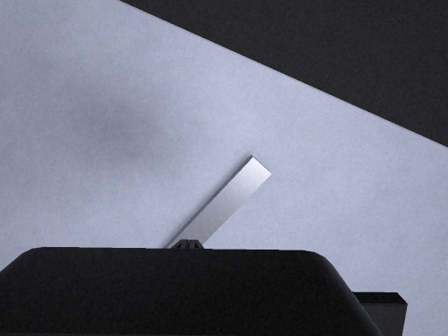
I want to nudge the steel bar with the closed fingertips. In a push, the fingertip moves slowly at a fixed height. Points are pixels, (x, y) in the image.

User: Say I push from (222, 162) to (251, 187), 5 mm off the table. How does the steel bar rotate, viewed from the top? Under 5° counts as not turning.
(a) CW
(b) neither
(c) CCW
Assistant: a
